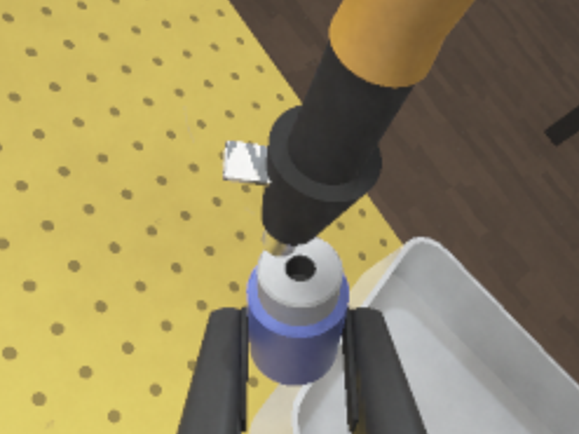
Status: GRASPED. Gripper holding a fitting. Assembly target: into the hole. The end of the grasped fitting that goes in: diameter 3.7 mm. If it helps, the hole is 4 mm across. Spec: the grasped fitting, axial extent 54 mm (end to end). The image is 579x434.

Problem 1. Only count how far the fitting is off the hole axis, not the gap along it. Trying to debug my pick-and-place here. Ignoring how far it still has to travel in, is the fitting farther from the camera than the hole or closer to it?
Closer

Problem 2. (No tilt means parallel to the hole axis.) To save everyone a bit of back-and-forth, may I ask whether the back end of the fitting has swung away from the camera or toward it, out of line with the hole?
Toward

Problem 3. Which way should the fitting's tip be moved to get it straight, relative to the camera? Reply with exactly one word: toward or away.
toward

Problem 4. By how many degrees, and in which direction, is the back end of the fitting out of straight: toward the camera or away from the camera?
5°, toward the camera

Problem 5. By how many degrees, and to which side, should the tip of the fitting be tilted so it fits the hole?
13° to the right

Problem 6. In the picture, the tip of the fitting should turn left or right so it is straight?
right

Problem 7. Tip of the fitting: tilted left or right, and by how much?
Left by 13°

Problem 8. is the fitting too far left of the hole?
yes

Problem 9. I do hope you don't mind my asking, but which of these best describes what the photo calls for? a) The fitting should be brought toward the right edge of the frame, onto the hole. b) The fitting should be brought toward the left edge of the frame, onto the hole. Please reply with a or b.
a
